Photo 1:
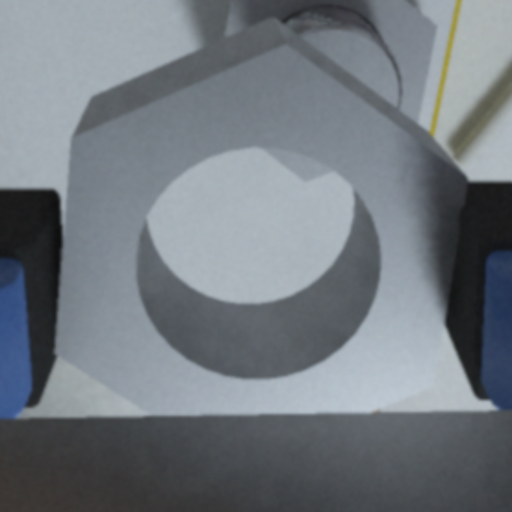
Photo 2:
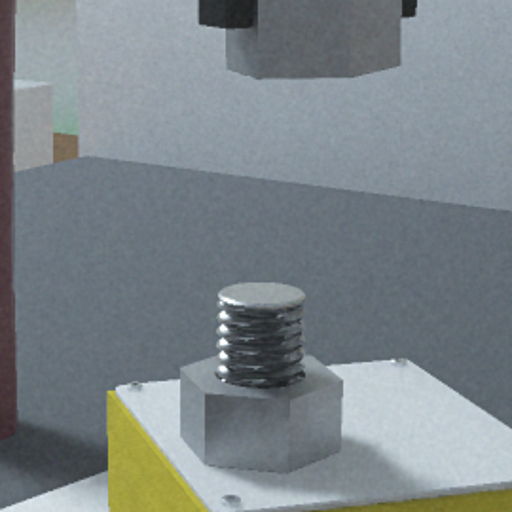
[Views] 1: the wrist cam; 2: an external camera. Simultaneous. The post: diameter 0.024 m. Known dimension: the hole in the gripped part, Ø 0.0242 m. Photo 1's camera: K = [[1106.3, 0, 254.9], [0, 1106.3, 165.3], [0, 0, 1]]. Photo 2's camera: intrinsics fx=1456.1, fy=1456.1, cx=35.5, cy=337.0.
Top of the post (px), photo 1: (333, 94)
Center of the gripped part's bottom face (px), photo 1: (250, 206)
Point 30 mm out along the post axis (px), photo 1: (349, 138)
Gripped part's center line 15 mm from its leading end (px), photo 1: (256, 249)
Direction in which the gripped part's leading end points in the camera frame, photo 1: [-0.05, -0.26, 0.97]
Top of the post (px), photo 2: (261, 292)
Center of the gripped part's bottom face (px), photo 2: (312, 67)
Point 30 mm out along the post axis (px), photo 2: (263, 181)
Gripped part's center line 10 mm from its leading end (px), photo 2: (311, 28)
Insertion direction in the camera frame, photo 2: [0.03, 0.96, 0.29]
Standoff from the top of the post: 58.2 mm
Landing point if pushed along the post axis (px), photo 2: (305, 285)
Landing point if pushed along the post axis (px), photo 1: (249, 100)
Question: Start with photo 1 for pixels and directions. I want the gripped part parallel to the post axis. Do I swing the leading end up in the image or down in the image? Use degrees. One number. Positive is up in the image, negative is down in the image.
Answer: 0.6
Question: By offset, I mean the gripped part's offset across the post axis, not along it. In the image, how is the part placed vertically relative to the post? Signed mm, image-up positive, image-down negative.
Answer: -1.0 mm
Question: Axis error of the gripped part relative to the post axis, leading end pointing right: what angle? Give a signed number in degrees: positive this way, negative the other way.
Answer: -2.3
